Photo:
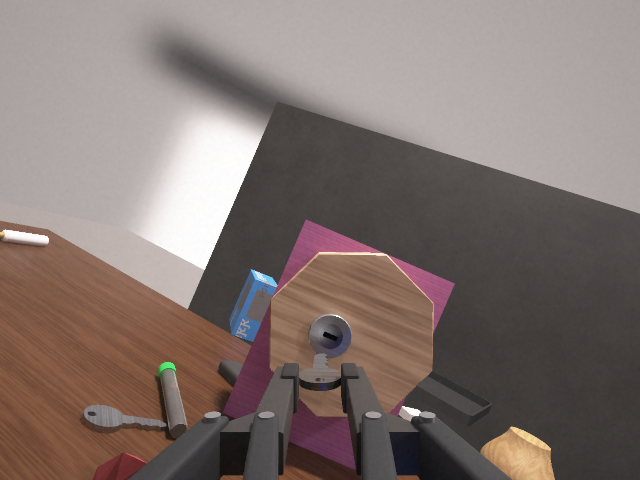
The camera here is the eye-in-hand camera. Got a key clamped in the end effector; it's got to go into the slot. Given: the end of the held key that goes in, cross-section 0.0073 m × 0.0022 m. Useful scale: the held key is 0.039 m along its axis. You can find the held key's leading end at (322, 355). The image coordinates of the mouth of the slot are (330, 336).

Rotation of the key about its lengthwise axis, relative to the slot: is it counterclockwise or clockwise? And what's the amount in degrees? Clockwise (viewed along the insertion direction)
23.3 degrees counterclockwise

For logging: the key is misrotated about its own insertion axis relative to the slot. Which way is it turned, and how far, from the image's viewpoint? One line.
counterclockwise 23.3 degrees

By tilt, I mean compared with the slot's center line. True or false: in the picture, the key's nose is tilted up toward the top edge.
True

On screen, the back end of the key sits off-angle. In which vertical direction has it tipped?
Down

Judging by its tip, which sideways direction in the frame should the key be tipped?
Left

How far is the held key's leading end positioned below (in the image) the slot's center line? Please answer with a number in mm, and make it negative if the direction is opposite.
5.5

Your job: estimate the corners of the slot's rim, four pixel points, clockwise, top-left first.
(324, 331), (338, 337), (336, 341), (322, 335)

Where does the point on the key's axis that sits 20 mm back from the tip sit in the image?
(320, 370)

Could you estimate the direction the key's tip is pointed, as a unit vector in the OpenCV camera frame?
[0.04, -0.06, 1.00]

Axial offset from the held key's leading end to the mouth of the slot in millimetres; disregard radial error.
Can't tell exactly from nearly end-on: roughly 1 to 26 mm. A side view would settle it.

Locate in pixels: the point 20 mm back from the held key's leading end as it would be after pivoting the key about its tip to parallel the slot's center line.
(322, 367)

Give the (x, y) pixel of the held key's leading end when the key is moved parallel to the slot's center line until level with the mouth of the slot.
(322, 346)
